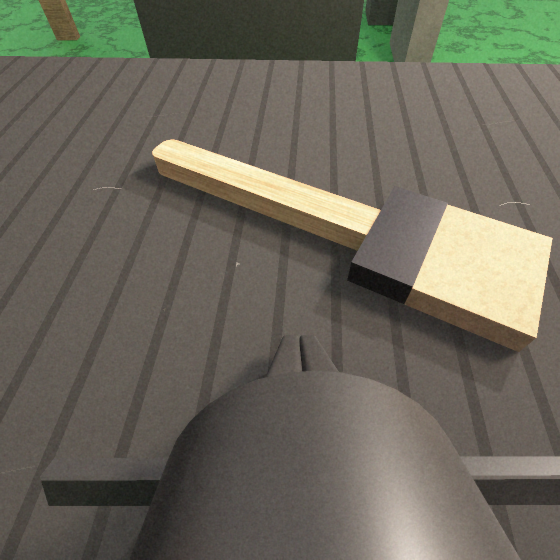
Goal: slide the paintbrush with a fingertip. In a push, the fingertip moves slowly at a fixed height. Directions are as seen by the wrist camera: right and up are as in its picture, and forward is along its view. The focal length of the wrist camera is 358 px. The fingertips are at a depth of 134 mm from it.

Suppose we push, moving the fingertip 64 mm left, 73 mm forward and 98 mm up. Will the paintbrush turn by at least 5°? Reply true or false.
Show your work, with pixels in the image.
The push goes from (299, 349) to (182, 155).
In the image, it goes mostly up.
The center of mass is at (364, 228).
The push's line passes left of the center of mass.
Pushing up, left of the center of mass, turns it clockwise.
Answer: true

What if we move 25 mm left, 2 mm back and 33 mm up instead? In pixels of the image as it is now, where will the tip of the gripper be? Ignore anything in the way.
(231, 261)

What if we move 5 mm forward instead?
(298, 346)
